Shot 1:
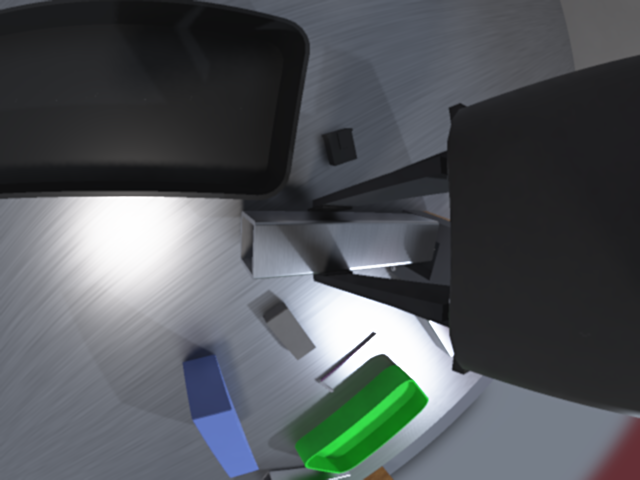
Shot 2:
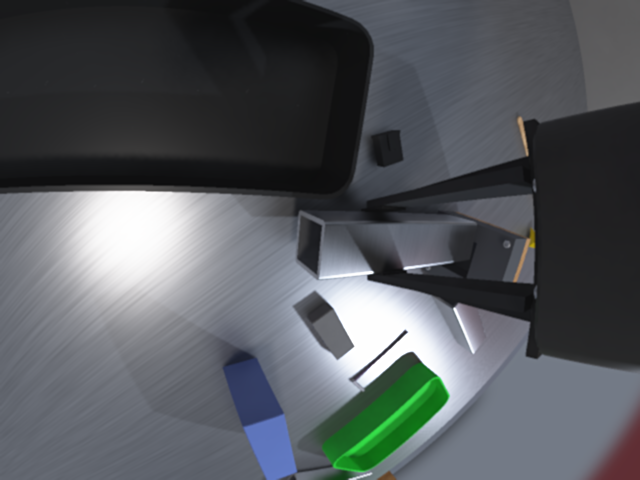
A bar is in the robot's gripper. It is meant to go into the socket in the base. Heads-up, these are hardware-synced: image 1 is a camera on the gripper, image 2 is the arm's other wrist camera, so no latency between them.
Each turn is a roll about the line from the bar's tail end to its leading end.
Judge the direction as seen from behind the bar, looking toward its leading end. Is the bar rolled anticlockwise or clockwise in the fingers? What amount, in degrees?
clockwise, 16°
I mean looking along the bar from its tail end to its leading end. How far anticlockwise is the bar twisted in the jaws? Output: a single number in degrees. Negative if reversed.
-16
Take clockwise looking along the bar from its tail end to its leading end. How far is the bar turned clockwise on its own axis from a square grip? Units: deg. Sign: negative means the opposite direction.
16
